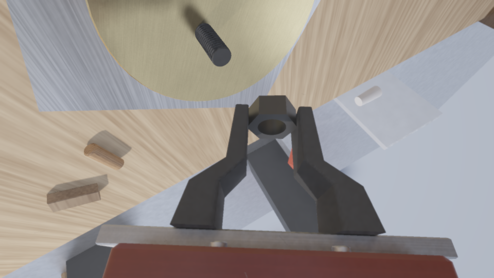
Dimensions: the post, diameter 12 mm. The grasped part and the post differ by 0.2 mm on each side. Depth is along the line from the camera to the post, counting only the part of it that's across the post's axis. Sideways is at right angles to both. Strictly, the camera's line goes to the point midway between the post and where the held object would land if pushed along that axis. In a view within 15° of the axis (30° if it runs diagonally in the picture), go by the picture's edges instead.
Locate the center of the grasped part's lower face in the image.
[271, 109]
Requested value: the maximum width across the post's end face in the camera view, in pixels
21 px
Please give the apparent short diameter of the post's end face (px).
17 px
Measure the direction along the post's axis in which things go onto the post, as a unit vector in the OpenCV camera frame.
[-0.47, -0.74, 0.47]
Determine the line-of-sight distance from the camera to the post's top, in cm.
12.9 cm
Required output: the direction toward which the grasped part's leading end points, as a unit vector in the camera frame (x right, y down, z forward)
[0.03, -0.87, 0.50]
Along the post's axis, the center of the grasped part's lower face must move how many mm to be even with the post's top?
44.4 mm
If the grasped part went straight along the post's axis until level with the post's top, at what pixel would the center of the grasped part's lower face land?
[230, 55]
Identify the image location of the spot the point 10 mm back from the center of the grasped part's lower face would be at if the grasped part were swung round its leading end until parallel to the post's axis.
[283, 124]
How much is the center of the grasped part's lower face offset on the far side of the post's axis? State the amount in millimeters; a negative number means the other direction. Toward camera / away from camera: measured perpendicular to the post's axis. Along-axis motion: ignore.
2.3
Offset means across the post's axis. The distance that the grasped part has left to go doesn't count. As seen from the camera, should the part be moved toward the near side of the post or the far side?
near
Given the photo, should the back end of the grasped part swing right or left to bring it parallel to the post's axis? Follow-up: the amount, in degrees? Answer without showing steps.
Right, 28°
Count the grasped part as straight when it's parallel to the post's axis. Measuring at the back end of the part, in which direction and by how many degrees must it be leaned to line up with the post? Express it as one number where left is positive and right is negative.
-28°
